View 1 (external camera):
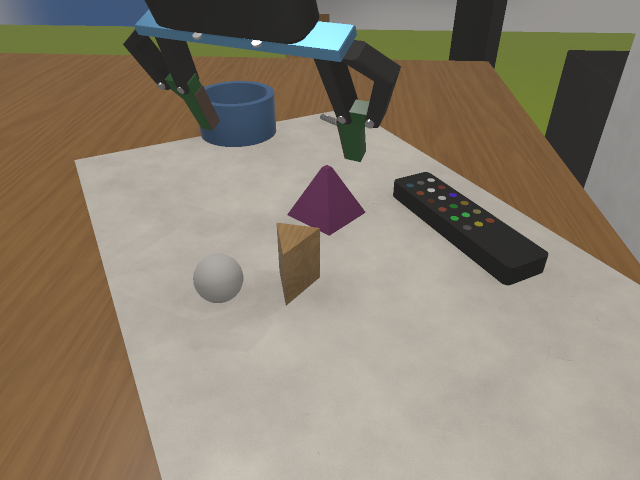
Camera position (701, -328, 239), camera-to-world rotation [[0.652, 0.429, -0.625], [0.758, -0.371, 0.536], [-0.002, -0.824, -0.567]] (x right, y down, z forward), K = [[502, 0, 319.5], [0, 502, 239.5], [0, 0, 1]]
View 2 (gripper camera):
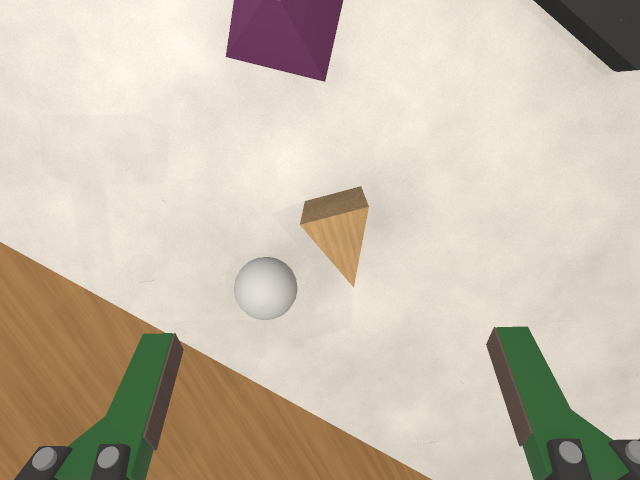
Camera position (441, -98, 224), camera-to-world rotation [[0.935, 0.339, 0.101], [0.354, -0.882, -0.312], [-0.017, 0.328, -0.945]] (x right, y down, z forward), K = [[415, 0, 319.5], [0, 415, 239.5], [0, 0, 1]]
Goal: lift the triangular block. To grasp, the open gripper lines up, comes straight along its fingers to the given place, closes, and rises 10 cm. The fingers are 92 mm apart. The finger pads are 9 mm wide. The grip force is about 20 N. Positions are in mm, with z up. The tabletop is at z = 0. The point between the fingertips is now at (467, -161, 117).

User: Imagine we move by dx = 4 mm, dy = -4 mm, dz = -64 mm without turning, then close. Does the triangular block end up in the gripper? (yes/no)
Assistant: no

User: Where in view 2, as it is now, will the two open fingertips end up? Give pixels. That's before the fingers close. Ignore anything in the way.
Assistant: (234, 271) and (440, 267)

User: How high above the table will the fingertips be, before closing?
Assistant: 53 mm
